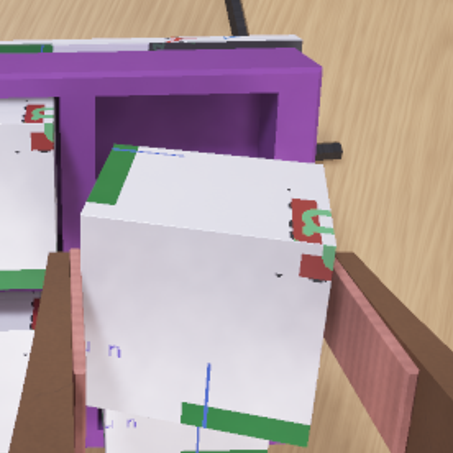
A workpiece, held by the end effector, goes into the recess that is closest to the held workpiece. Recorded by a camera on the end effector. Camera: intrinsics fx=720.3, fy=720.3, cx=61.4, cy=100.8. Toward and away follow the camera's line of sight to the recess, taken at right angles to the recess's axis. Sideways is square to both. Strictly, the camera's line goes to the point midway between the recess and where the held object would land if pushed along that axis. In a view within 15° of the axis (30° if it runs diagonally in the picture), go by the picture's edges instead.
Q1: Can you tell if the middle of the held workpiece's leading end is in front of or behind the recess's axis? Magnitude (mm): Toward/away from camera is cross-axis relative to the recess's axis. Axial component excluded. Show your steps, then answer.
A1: Leading end at (208, 242), recess at (184, 179)
Gap along the axis ≈ 32.6 mm
Pushed straight in, it lands at (186, 188)
Its miss has a component of 8.8 px away from the viewer
Scale that way ≈ 3.25 px/mm
Offset = 8.8 / 3.25 = 2.7 mm
=> 2.7 mm behind
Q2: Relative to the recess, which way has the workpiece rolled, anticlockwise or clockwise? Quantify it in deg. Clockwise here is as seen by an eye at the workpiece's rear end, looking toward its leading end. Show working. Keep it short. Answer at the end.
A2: Across its leading end, its midline runs from (113, 229) to (311, 255)
Matched to the recess, that would run from (113, 231) to (311, 253)
So it's rolled about 1° clockwise
=> 1° clockwise
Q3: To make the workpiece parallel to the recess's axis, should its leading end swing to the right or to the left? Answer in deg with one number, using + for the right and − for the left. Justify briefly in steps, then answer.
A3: Leading end at (208, 242)
30 mm back along its center line: (197, 319)
If it were straight, that would be at (238, 312)
The difference has a component of 39.9 px to the left
At about 4.97 px/mm, that's 39.9 / 4.97 = 8.0 mm
Its rear end leans asin(8.0 / 30) = 15° that way, so its leading end points to the right
=> -15
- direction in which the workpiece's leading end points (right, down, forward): [0.26, -0.34, 0.90]
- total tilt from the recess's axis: 16°
